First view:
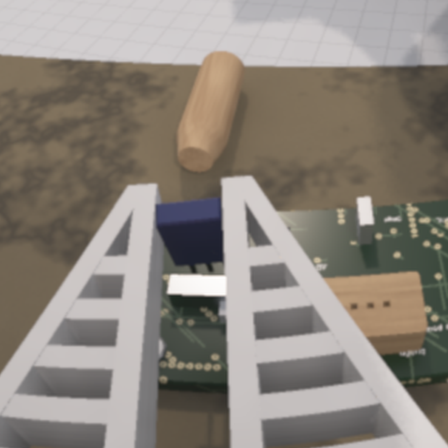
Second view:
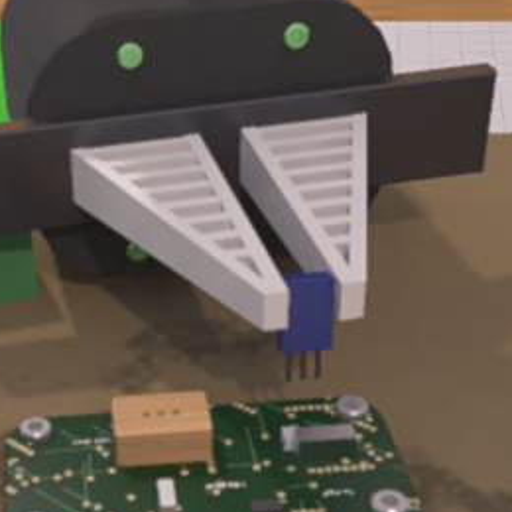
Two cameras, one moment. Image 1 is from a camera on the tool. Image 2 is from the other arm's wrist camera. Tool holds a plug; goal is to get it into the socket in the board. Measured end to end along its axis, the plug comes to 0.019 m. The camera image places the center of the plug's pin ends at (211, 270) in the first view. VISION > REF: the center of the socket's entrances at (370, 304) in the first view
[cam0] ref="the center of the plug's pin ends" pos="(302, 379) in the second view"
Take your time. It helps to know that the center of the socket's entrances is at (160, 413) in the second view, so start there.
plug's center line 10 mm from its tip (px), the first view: (199, 241)
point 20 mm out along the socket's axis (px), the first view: (379, 227)
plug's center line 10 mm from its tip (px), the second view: (304, 325)
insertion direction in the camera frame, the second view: [0.07, 0.82, 0.56]
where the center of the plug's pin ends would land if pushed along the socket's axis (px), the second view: (301, 412)
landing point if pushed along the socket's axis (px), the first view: (216, 294)
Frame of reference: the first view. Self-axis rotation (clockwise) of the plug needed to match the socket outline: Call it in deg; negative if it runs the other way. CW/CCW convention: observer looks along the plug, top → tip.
+7
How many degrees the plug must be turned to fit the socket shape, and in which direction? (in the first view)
7° clockwise
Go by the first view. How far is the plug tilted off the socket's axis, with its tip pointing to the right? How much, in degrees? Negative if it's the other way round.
+2
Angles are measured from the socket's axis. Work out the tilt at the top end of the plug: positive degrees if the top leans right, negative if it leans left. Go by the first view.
-2°
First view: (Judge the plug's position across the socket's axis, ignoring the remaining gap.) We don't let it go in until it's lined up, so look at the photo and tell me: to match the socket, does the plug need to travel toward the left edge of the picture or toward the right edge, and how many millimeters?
Toward the right edge, 24 mm
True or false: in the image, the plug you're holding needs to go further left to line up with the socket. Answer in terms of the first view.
False
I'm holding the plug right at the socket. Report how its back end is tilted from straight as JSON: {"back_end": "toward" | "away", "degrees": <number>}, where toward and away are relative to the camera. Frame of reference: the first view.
{"back_end": "toward", "degrees": 10}
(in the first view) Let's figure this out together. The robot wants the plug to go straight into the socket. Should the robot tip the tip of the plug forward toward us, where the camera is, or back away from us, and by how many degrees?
Forward toward us, 10 degrees.
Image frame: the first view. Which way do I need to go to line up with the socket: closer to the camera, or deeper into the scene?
Closer to the camera.
